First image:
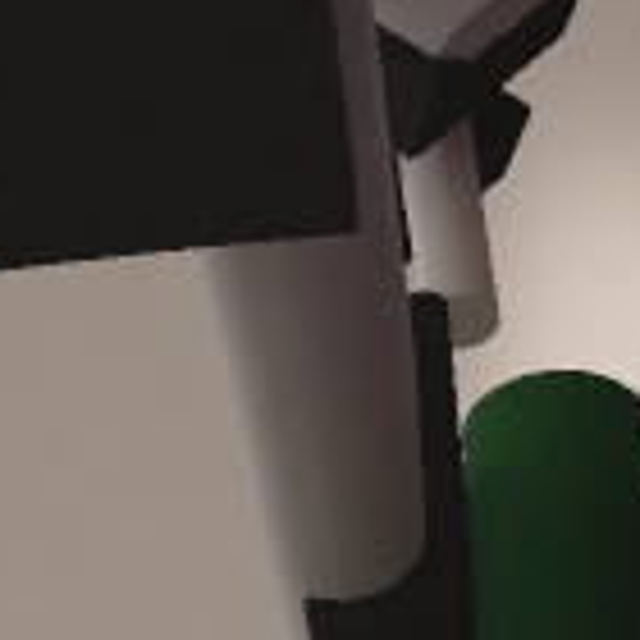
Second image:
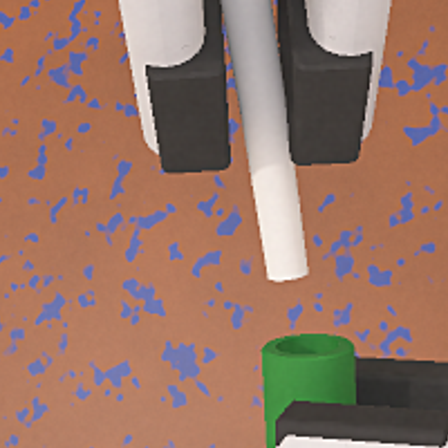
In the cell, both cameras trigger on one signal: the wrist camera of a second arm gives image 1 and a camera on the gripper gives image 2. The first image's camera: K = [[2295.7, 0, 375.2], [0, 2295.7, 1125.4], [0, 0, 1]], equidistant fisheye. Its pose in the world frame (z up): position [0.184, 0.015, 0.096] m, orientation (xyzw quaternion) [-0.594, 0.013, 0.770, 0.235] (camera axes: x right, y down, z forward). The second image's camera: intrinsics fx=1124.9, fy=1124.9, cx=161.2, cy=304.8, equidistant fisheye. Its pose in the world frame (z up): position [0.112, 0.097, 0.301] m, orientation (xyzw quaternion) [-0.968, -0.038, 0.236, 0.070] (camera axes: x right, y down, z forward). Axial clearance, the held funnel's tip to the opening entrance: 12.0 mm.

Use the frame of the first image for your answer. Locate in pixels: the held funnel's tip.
[462, 322]
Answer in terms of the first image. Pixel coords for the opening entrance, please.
[556, 428]
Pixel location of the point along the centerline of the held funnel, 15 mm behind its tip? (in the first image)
[443, 199]
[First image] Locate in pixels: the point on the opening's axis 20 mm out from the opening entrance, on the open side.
[536, 236]
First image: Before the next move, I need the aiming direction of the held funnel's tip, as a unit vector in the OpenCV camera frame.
[0.08, 0.88, -0.46]
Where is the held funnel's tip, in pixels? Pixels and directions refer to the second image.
[288, 275]
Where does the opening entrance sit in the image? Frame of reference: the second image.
[307, 345]
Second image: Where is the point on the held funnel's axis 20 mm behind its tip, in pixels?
[267, 135]
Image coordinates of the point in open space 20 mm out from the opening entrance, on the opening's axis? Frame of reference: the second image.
[301, 211]
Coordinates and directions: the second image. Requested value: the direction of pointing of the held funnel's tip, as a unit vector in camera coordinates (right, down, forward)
[0.17, 0.96, 0.24]
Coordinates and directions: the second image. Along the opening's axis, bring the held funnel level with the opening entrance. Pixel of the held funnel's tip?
[292, 356]
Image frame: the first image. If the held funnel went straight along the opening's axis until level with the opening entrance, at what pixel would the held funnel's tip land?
[471, 440]
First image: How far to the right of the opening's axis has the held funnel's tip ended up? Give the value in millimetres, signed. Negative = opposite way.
-6.3
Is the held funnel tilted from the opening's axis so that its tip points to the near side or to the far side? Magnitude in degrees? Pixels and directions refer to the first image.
4° to the near side
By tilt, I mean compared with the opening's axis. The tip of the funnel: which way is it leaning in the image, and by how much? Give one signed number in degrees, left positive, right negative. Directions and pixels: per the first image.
-3°
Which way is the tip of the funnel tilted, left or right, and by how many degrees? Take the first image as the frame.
Right, 3 degrees
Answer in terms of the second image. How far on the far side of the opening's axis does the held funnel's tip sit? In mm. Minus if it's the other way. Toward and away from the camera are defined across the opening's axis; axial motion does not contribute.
-5.9
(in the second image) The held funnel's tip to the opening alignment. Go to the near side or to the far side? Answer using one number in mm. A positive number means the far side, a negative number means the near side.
5.9
